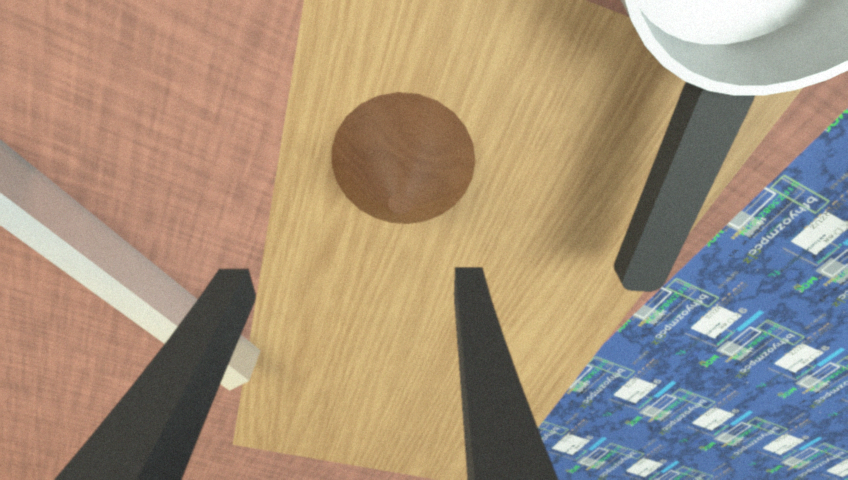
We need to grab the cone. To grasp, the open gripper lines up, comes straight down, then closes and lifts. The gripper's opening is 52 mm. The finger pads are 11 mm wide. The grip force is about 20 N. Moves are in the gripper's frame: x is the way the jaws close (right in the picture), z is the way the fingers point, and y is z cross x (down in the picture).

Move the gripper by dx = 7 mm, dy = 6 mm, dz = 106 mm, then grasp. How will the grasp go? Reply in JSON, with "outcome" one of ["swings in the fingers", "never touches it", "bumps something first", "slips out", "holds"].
{"outcome": "slips out"}
